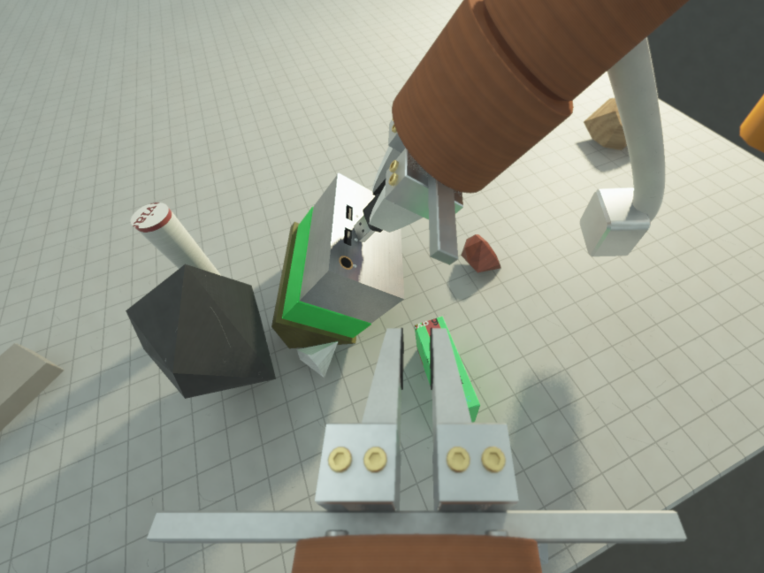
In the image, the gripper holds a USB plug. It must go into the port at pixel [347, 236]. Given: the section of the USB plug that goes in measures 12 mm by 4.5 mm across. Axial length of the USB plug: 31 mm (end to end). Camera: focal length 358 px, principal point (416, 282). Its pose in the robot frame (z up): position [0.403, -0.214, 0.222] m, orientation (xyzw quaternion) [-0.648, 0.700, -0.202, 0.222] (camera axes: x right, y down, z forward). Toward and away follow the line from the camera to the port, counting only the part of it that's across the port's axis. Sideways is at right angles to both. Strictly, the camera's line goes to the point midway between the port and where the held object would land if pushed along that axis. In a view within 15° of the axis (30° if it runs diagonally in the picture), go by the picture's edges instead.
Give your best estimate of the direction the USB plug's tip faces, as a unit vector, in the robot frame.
[-0.12, 0.72, -0.68]
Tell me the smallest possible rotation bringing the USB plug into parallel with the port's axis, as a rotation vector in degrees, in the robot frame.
[-4, -5, -5]
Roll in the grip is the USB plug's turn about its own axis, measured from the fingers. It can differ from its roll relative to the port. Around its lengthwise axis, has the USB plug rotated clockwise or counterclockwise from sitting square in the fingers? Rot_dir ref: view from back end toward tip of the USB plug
counterclockwise
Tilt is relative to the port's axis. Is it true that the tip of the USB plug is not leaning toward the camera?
No
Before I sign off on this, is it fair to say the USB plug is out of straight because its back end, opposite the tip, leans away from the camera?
Yes
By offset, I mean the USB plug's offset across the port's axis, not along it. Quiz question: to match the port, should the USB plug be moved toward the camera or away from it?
Toward it
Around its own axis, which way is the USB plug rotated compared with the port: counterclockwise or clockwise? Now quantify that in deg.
counterclockwise, 19°
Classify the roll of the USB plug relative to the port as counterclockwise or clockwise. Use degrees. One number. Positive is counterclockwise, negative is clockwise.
19
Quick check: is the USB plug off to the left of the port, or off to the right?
It's off to the right.
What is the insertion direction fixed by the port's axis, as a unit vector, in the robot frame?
[0.00, 0.67, -0.74]
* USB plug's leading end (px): (358, 234)
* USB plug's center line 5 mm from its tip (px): (363, 229)
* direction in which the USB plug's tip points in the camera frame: [-0.68, 0.55, 0.49]
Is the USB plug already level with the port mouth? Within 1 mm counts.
yes
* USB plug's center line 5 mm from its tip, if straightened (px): (363, 229)
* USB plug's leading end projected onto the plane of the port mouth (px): (358, 235)
